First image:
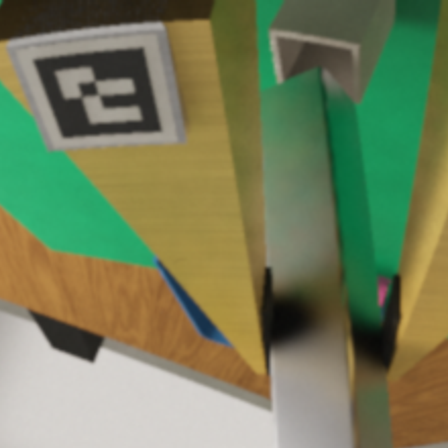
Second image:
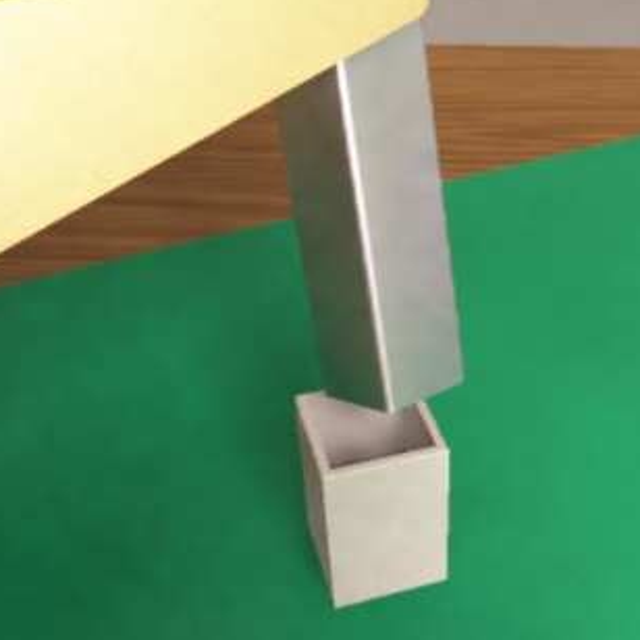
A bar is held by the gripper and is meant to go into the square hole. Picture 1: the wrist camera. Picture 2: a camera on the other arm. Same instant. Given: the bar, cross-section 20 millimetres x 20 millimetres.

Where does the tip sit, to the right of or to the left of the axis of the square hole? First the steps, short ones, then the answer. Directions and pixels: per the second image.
Tip at (394, 387), square hole at (369, 422)
Gap along the axis ≈ 7.7 mm
Pushed straight in, it lands at (395, 416)
Its miss has a component of 26.4 px to the right
Scale that way ≈ 5.13 px/mm
Offset = 26.4 / 5.13 = 5.1 mm
So: Right
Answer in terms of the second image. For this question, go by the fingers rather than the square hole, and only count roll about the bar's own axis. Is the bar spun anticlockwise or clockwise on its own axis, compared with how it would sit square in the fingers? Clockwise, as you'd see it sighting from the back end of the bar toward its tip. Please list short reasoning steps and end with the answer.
Across its tip, its midline runs from (354, 404) to (432, 371)
Square in the fingers, that would run from (343, 397) to (445, 377)
So it's rolled about 30° anticlockwise
So: Anticlockwise
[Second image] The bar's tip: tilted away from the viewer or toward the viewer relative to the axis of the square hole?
Toward
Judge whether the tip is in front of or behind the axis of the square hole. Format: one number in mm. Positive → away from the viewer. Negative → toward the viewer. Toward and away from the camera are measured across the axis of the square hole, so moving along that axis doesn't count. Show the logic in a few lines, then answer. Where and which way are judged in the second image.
The second image: tip at (394, 387), square hole at (369, 422)
The first image: tip at (307, 99), square hole at (316, 67)
Let g be the gap along the axis, d the offset away from the second image's camera, and s the offset to the right in the second image
s ≈ 5.1 mm
In the second image it looks 6.4 mm out along the axis: 0.73 g + 0.68 d - 0.01 s = 6.4
In the first image it looks 1.6 mm across the axis (right is positive): 1.0 d + 0.08 s = 1.6
Solving: g = 7.7 mm, d = 1.2 mm
So: 1.2
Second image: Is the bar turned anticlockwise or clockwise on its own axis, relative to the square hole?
Anticlockwise
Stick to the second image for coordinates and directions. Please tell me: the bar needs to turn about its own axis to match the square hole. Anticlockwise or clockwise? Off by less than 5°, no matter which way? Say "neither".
Clockwise
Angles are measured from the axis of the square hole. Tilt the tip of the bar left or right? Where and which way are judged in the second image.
Left
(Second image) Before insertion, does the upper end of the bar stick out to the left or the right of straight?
left
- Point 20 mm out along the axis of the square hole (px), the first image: (291, 119)
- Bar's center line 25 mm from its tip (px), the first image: (314, 170)
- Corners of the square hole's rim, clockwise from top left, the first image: (275, 35), (352, 49), (353, 99), (283, 84)
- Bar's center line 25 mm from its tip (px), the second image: (376, 259)
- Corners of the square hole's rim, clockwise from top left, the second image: (305, 399), (404, 378), (436, 446), (330, 470)
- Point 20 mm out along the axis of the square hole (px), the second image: (365, 341)
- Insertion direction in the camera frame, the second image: [-0.01, 0.76, 0.65]
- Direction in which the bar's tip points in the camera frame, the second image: [0.12, 0.93, 0.33]
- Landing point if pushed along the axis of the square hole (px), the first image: (316, 80)
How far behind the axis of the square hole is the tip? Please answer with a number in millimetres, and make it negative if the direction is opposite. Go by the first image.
5.0
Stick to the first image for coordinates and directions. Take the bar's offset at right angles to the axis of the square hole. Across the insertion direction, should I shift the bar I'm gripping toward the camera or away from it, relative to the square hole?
I should shift it toward the camera.
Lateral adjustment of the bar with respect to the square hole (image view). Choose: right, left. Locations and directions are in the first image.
Left
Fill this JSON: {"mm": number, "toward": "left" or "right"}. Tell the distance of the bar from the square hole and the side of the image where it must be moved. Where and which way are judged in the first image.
{"mm": 1.6, "toward": "left"}
